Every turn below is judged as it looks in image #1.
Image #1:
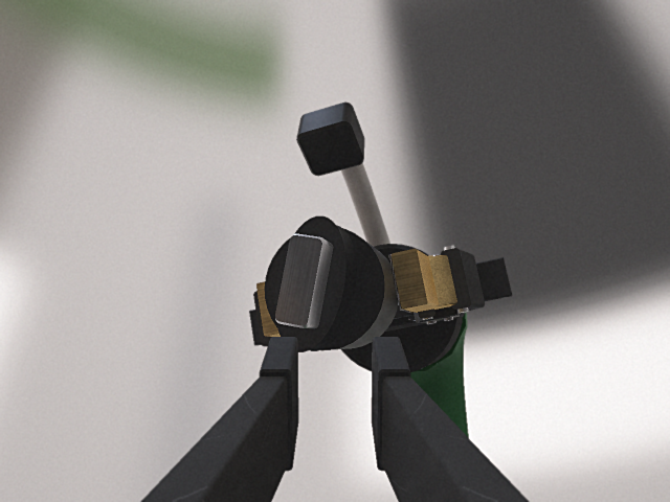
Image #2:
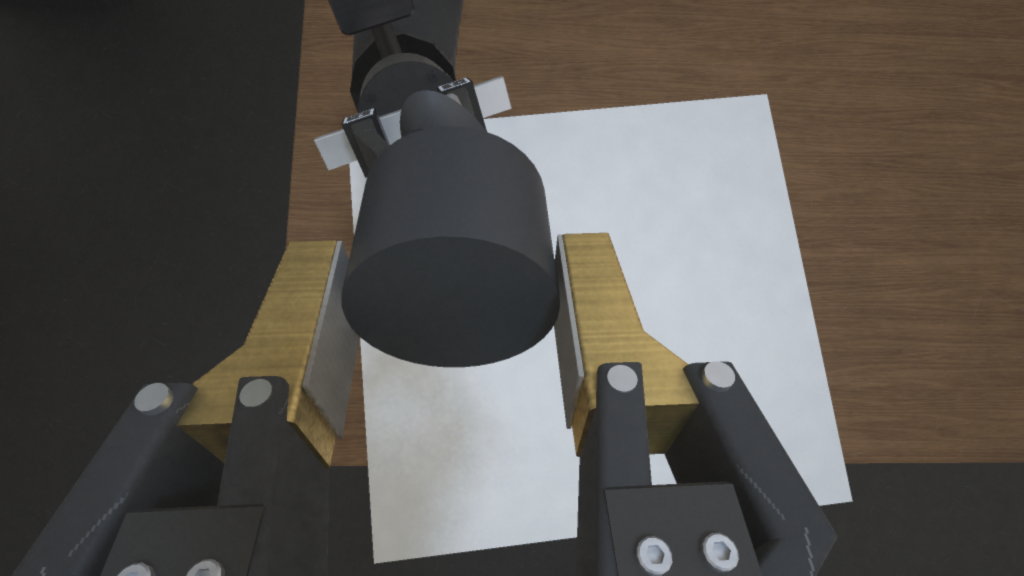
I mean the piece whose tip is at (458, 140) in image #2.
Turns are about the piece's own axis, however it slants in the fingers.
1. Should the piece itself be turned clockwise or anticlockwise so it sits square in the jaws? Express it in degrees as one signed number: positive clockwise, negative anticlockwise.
-21
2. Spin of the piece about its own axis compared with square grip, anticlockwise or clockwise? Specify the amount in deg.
clockwise, 21 degrees
